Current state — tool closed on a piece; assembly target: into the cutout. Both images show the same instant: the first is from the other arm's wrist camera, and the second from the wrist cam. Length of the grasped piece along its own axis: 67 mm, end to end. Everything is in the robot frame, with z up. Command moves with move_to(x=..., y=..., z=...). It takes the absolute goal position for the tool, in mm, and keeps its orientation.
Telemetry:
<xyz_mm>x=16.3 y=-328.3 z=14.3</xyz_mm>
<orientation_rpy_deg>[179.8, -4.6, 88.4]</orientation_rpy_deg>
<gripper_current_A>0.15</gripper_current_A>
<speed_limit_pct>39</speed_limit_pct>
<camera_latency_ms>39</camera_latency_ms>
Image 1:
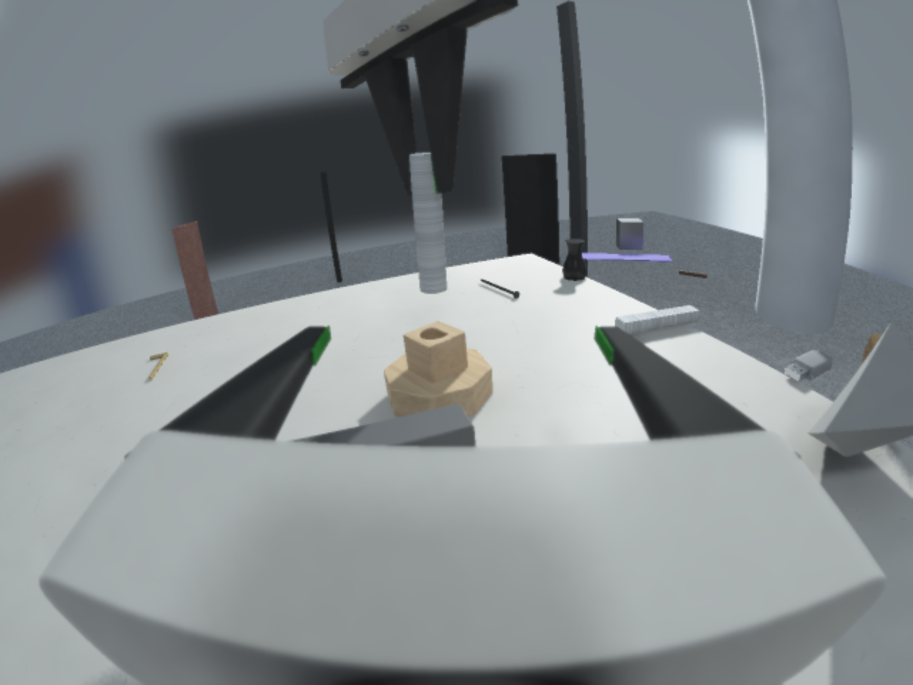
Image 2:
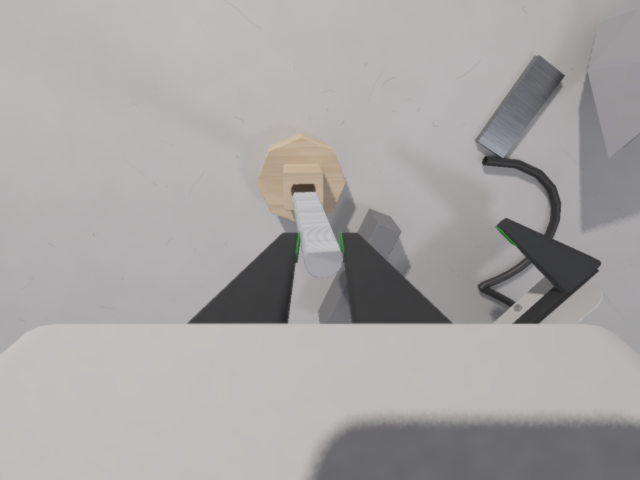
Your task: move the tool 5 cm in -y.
move_to(x=16.3, y=-378.3, z=14.3)
